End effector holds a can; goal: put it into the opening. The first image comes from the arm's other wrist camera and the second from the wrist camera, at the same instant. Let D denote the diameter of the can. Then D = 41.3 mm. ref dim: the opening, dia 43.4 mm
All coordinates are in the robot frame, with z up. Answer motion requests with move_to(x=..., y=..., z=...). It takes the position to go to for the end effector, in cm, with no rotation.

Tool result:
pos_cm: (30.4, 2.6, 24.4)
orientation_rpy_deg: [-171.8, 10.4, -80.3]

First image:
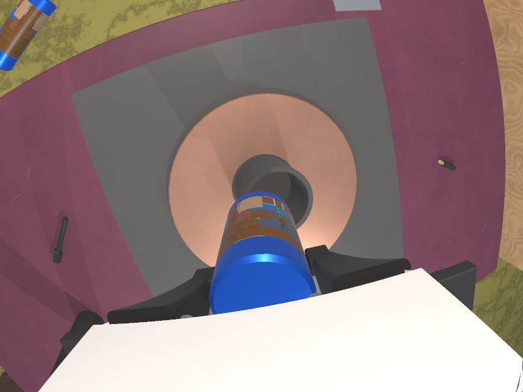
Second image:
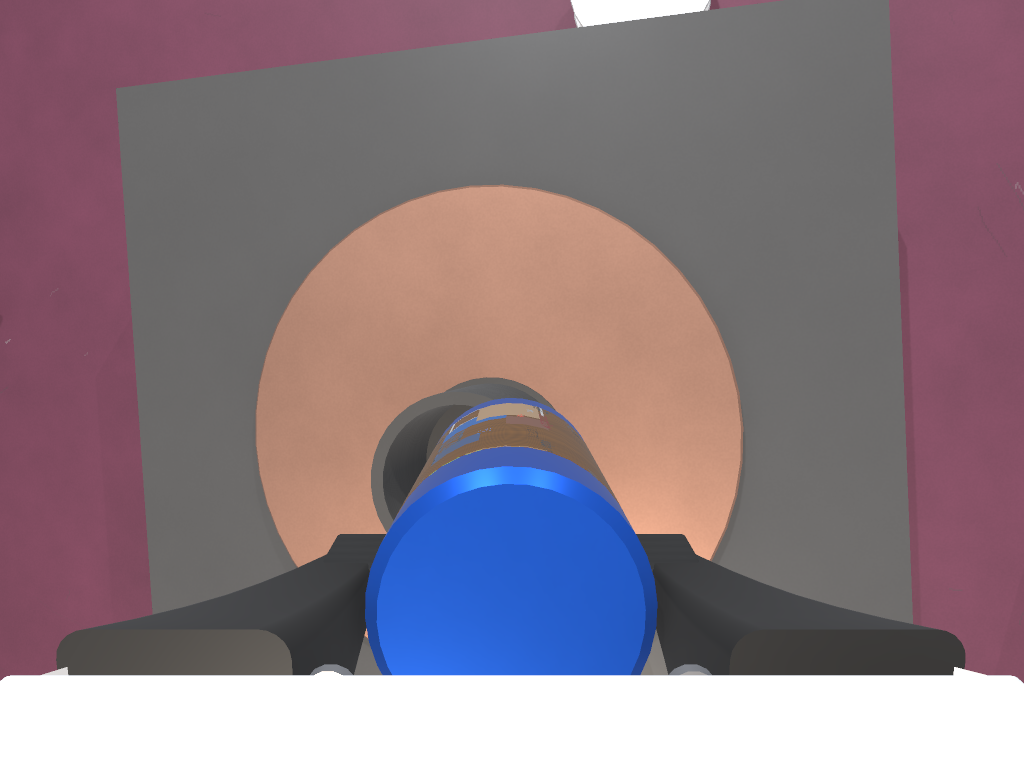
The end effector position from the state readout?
(30.4, 2.6, 24.4)
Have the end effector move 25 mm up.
move_to(x=30.4, y=2.6, z=26.9)
